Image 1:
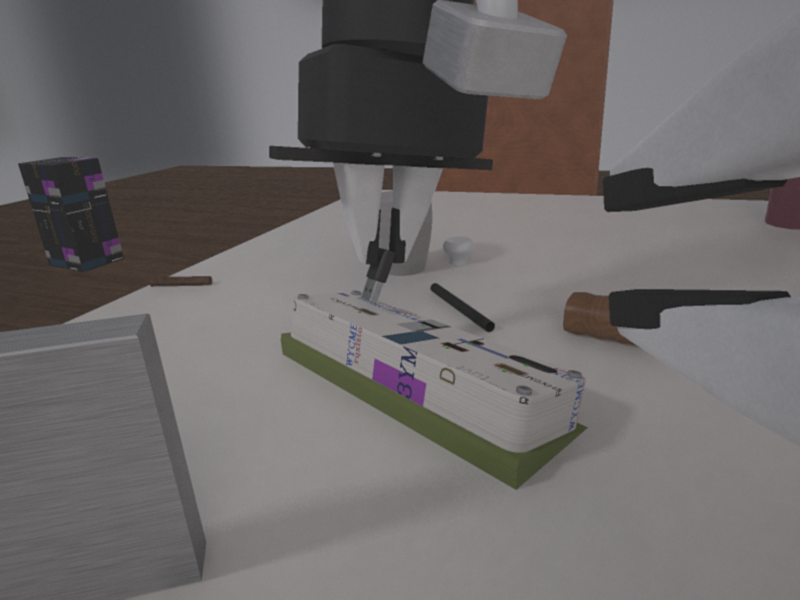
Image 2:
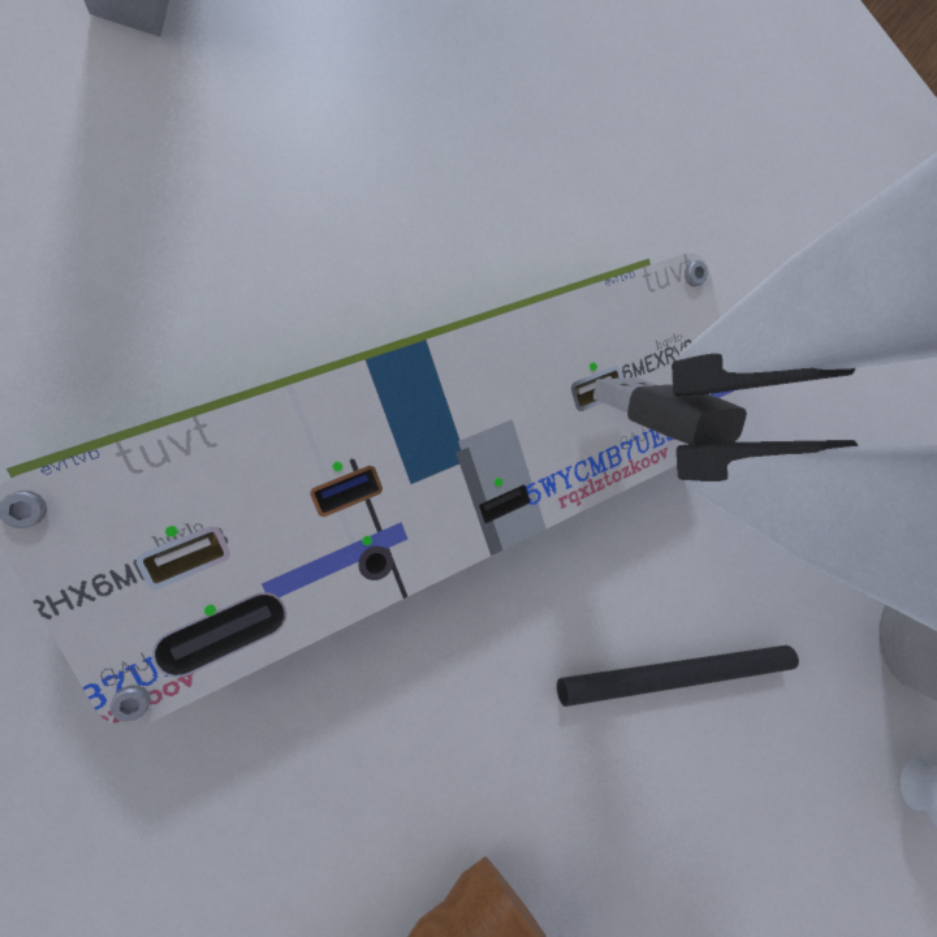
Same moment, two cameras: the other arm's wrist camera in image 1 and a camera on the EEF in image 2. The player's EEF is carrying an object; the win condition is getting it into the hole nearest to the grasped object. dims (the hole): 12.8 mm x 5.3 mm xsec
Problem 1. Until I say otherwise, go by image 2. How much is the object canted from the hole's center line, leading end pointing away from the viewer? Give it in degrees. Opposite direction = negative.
-5

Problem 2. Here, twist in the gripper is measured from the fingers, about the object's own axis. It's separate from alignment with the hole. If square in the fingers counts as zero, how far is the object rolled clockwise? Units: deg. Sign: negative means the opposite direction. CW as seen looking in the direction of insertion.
-1

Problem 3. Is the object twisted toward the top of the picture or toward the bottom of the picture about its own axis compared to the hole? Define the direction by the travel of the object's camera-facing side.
up

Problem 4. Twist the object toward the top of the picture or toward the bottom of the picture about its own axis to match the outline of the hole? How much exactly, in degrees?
down, 17 degrees

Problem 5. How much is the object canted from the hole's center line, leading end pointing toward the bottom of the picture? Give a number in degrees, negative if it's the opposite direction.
-16

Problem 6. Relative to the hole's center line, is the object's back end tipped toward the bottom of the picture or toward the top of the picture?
down
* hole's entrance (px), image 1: (367, 311)
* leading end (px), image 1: (368, 300)
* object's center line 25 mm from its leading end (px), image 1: (383, 257)
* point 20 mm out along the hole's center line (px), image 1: (371, 276)
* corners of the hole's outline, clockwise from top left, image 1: (356, 309), (363, 308), (378, 314), (371, 315)
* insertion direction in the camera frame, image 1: [-0.13, 0.97, 0.22]
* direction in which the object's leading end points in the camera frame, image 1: [-0.33, 0.94, 0.00]
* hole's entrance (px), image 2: (598, 388)
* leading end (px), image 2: (614, 387)
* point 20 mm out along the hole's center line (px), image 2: (656, 385)
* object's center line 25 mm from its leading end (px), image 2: (701, 420)
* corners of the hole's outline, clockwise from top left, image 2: (573, 386), (616, 369), (622, 390), (579, 407)
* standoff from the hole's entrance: 6 mm
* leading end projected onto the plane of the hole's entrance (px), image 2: (598, 388)
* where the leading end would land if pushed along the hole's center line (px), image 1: (367, 311)
